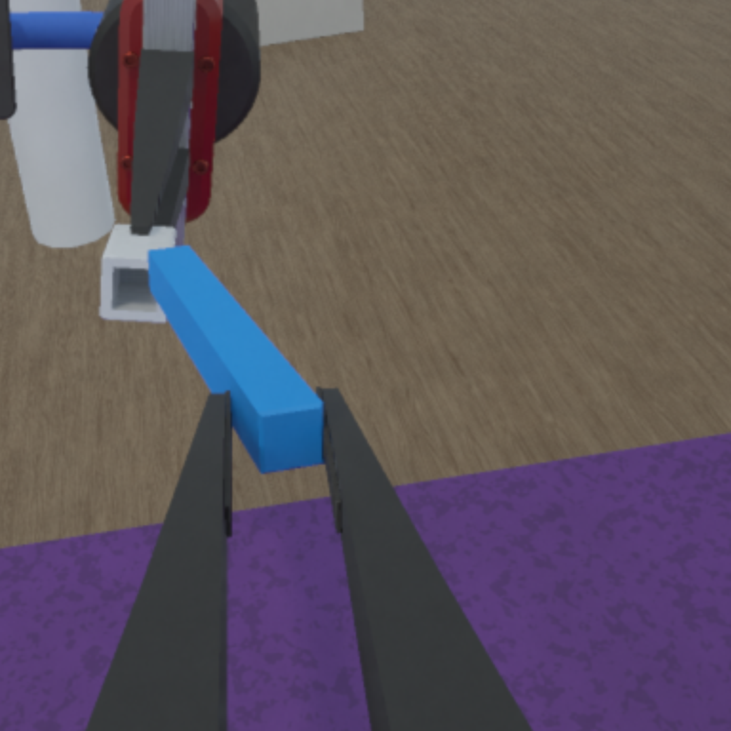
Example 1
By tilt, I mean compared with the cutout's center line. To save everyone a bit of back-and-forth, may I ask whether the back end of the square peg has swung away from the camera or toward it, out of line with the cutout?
Toward

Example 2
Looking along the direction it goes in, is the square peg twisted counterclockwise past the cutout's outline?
Yes.

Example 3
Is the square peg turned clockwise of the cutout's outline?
No.

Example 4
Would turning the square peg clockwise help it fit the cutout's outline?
Yes.

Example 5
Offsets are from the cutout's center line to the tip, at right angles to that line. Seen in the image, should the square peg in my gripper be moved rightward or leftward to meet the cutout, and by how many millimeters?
Leftward, 5.9 mm

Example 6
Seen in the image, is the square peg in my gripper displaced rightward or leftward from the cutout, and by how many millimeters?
Rightward, 5.9 mm

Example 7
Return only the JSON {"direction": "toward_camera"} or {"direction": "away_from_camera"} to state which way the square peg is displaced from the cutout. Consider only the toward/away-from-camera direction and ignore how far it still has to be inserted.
{"direction": "toward_camera"}

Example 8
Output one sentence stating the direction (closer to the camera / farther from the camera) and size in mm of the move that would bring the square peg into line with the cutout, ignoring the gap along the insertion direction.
Move it 9.4 mm farther from the camera.

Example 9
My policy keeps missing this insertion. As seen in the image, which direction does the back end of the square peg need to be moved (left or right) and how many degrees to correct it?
Left, 13 degrees
